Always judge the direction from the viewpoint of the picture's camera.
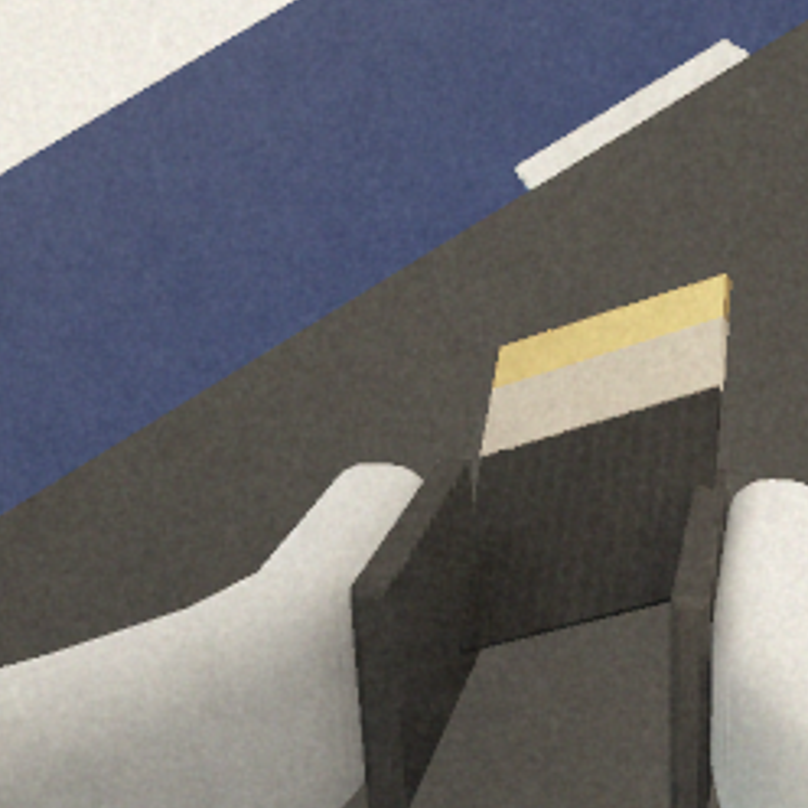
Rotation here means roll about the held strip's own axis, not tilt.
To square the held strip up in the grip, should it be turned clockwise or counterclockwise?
clockwise
